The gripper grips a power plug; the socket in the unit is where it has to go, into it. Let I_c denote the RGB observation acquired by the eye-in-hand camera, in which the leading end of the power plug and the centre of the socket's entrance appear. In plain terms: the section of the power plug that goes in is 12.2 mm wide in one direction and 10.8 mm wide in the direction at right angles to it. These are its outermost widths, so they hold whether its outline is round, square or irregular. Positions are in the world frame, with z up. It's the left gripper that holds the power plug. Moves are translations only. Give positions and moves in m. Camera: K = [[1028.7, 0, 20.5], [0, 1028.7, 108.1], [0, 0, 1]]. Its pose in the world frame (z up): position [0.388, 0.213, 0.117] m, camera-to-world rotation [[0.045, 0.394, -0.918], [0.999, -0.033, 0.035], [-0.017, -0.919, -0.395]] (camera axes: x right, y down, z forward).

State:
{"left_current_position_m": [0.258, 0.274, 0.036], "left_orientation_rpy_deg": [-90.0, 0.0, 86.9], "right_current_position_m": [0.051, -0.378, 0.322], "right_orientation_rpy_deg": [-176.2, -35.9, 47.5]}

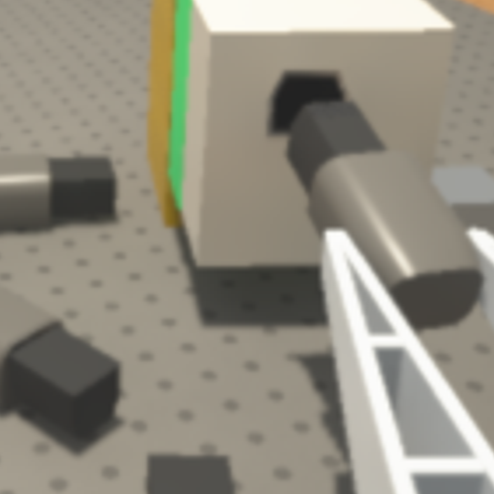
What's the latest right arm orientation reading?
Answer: [-176.2, -35.9, 47.5]
